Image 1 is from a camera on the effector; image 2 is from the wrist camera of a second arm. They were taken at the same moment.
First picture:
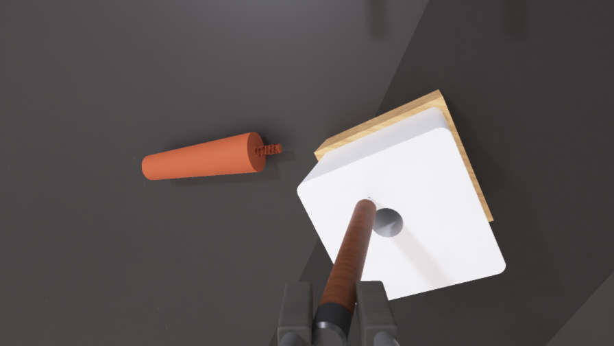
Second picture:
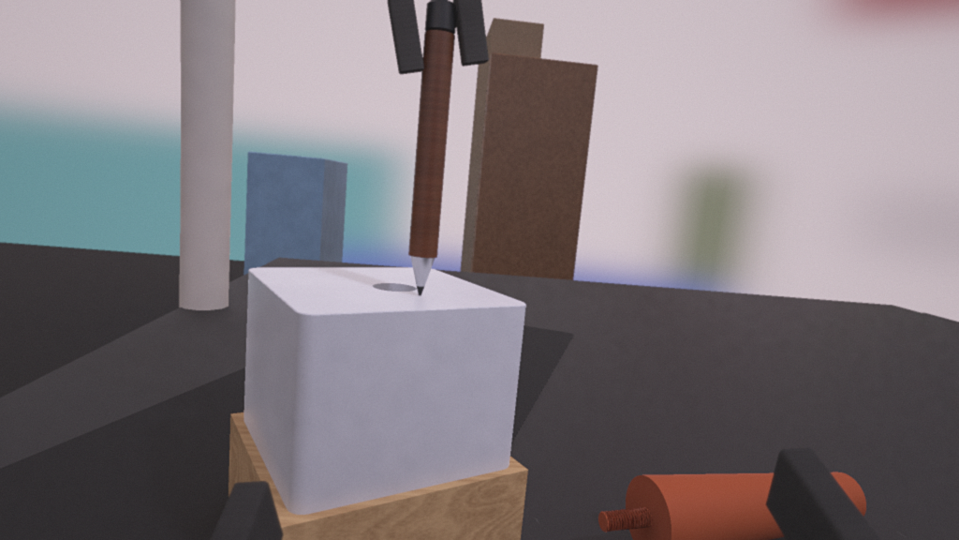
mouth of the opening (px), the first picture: (386, 222)
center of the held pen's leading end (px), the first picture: (369, 197)
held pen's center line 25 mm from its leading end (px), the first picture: (363, 217)
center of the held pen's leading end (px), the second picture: (419, 295)
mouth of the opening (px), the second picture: (394, 287)
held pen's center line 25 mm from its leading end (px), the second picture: (424, 228)
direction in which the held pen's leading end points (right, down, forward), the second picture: [-0.09, 0.99, 0.15]
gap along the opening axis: 0 mm
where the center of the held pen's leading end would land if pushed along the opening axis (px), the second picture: (419, 295)
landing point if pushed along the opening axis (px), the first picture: (369, 197)
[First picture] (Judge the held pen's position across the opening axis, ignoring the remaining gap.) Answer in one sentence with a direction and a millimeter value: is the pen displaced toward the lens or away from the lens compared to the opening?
It is displaced 12 mm toward the lens.
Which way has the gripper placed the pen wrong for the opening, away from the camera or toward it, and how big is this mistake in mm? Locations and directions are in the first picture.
Toward the camera, 12 mm.
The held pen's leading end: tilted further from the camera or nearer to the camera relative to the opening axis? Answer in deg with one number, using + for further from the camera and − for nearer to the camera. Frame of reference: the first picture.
0
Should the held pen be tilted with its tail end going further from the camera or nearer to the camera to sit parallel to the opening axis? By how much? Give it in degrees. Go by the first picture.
0°
